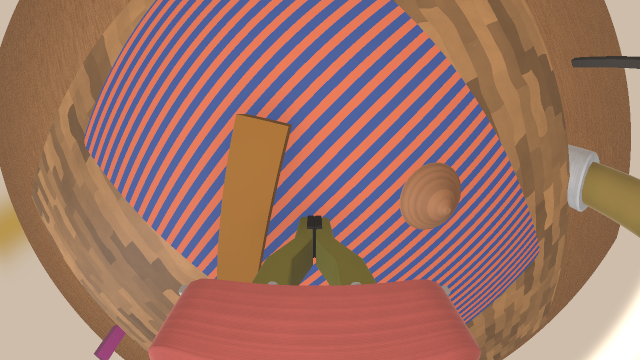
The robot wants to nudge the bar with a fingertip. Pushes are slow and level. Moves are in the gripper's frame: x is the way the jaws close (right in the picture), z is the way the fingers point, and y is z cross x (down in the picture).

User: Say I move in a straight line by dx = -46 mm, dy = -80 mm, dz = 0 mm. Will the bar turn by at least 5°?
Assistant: Yes
